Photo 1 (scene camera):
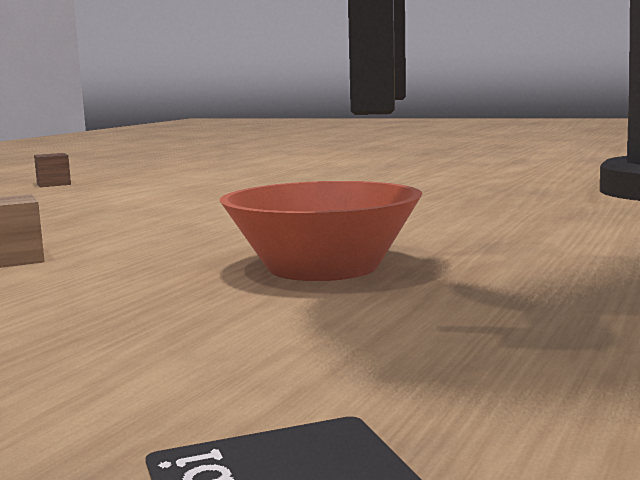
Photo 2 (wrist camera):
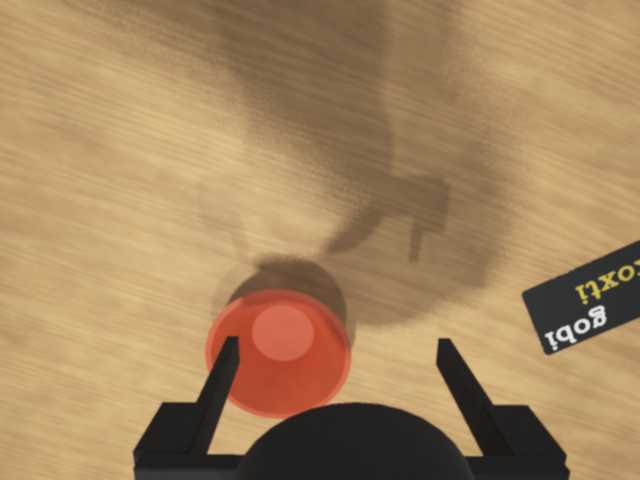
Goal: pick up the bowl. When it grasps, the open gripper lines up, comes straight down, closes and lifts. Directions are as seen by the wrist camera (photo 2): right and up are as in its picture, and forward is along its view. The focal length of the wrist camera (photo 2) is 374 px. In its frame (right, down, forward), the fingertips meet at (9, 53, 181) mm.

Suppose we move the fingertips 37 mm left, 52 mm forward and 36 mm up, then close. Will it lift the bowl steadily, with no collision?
No.

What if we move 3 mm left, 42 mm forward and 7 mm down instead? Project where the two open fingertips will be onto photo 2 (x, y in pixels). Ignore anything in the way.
(249, 338) and (408, 340)

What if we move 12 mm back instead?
(234, 355) and (444, 357)

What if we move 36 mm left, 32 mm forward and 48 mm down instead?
(189, 415) and (356, 416)

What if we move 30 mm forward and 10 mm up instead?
(251, 314) and (420, 316)

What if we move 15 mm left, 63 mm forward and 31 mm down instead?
(238, 367) and (383, 369)

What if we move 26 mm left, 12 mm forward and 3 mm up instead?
(194, 336) and (378, 338)

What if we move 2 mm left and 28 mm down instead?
(235, 405) and (432, 407)
